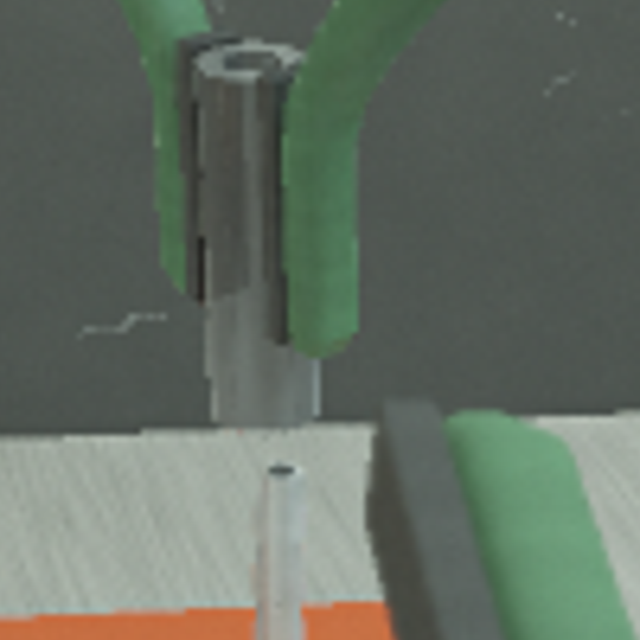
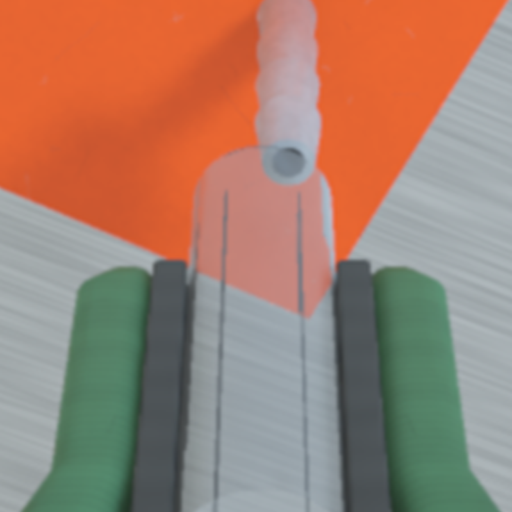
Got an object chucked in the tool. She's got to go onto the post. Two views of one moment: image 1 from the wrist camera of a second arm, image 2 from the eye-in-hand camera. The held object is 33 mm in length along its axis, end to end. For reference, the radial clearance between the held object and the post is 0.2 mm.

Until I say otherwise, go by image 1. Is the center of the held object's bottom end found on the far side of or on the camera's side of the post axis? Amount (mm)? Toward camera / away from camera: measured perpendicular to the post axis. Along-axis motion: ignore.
1.3 mm to the far side
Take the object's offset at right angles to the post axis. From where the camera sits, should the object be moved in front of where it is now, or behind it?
in front
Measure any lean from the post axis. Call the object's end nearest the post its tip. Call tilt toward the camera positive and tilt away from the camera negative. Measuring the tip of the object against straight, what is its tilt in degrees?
-2°
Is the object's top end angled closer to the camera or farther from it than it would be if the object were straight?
It's angled closer to the camera.
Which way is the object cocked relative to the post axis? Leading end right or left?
right
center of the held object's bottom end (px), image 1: x=265, y=414
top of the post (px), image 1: x=280, y=470
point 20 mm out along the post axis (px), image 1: x=283, y=254
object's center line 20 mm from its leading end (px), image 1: x=257, y=200
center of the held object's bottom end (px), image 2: x=262, y=200
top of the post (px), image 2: x=288, y=162
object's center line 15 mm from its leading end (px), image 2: x=261, y=341
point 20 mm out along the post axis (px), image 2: x=290, y=328
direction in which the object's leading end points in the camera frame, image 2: [-0.02, -0.48, 0.88]
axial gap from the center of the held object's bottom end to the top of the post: 4.7 mm
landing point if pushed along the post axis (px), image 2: x=262, y=166
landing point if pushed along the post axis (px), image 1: x=265, y=464
